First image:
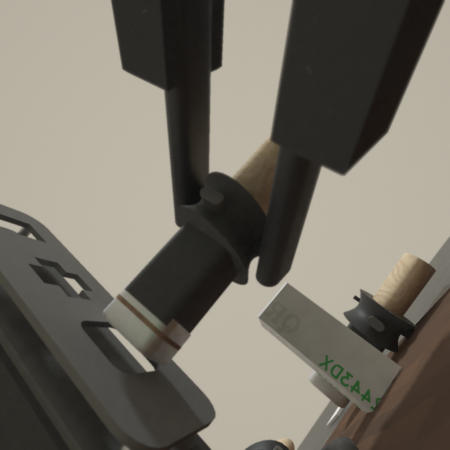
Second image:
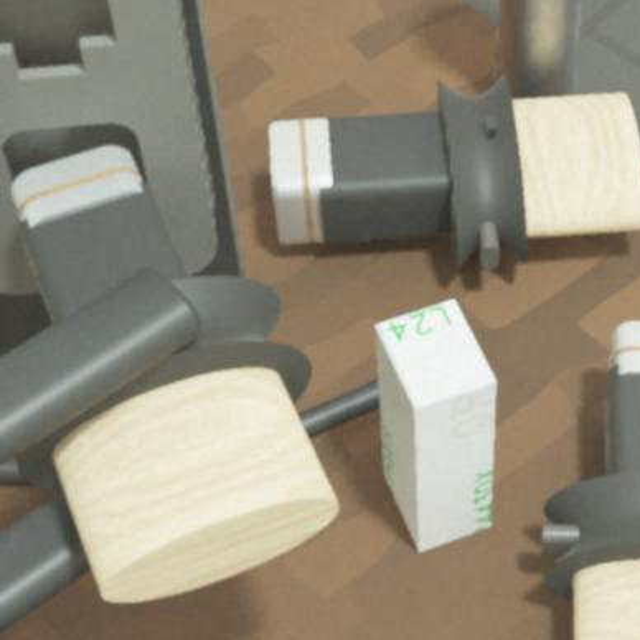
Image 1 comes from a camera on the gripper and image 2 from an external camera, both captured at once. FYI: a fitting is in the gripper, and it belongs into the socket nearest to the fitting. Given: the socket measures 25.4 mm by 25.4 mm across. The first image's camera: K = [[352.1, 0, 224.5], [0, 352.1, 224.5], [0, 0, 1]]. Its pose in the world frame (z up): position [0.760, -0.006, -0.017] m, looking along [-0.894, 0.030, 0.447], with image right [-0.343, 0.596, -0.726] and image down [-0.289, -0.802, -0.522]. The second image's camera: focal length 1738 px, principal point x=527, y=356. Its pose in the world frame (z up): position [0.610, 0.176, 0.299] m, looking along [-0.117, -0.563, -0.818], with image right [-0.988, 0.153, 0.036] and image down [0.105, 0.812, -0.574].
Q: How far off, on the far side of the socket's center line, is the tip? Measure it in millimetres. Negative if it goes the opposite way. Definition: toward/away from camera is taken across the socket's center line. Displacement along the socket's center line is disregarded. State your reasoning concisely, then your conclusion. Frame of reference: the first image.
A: The first image: tip at x=133, y=341, socket at x=121, y=345
The second image: tip at x=78, y=197, socket at x=77, y=171
Let g be the gap along the axis, d the offset away from the first image's camera, and s the offset to the right in the first image
s ≈ 2.4 mm
In the first image it looks 3.3 mm out along the axis: 0.92 g + 0.38 d = 3.3
In the second image it looks 0.1 mm across the axis (right is positive): 0.8 d + 0.61 s = 0.1
Solving: g = 4.3 mm, d = -1.7 mm
Answer: -1.7
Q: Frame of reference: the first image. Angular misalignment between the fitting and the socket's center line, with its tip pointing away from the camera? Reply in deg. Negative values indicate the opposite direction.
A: -15
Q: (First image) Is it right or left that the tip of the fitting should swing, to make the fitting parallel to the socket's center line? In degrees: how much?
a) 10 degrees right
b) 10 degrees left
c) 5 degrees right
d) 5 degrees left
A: c
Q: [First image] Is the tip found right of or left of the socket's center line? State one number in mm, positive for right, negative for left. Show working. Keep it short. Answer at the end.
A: Tip at x=133, y=341, socket at x=121, y=345
Gap along the axis ≈ 4.3 mm
Pushed straight in, it lands at x=126, y=351
Its miss has a component of 7.0 px right
Scale that way ≈ 2.96 px/mm
Offset = 7.0 / 2.96 = 2.4 mm
Answer: 2.4
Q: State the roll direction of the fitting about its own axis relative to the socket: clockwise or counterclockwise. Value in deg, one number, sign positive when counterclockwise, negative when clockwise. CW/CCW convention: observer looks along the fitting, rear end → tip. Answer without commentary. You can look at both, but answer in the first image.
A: 1
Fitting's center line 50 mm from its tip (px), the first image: x=227, y=232
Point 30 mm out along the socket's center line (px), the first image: x=174, y=274
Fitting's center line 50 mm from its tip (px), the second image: x=155, y=386
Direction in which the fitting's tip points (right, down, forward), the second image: [-0.42, -0.72, 0.55]
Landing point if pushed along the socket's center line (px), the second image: x=78, y=181
